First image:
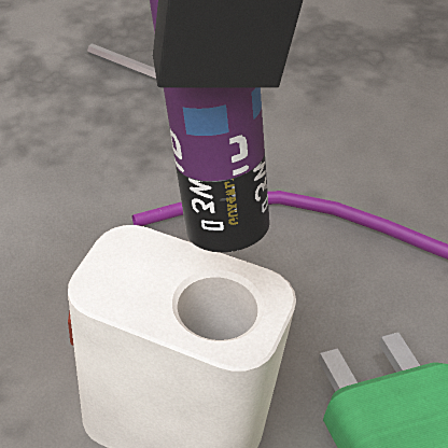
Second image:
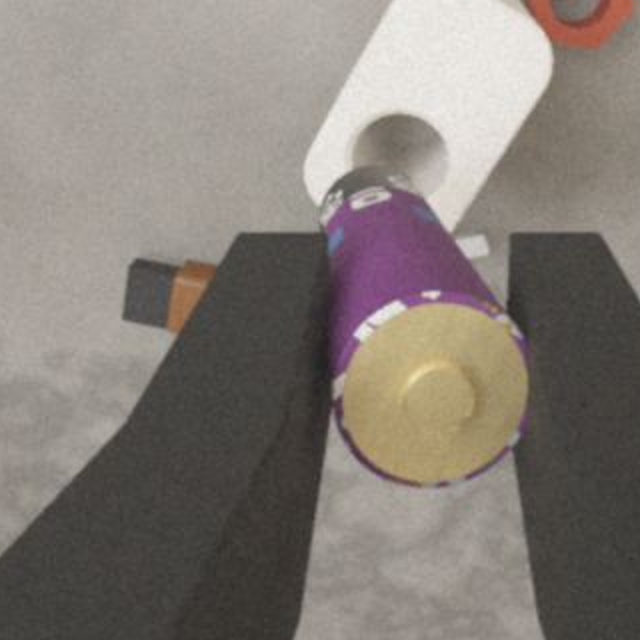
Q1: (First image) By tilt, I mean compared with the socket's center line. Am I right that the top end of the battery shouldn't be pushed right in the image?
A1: No
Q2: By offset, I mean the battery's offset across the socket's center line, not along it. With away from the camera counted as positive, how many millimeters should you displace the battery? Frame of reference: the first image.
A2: 3.0 mm
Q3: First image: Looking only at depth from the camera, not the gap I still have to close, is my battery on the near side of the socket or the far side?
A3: It's on the near side.
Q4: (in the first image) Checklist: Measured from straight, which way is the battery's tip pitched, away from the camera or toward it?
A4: The tip is pitched 8° toward the camera.
